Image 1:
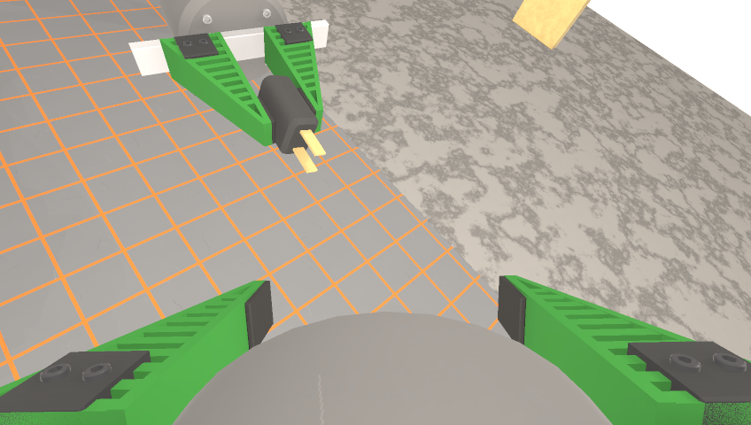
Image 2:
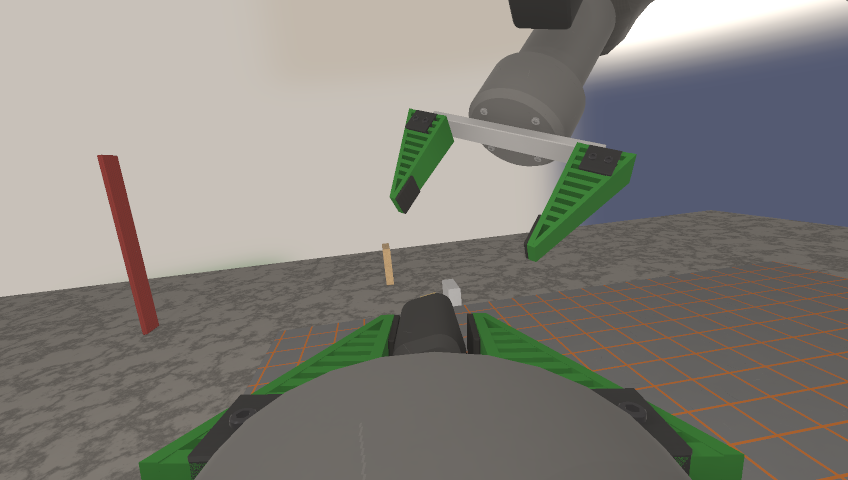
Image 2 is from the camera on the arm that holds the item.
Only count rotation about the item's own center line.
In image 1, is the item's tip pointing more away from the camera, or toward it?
toward
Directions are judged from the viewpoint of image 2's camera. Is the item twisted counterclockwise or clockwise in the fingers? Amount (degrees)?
counterclockwise, 16°
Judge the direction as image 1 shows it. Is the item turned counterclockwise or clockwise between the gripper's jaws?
clockwise
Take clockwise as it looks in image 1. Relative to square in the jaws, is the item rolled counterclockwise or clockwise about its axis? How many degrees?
clockwise, 16°
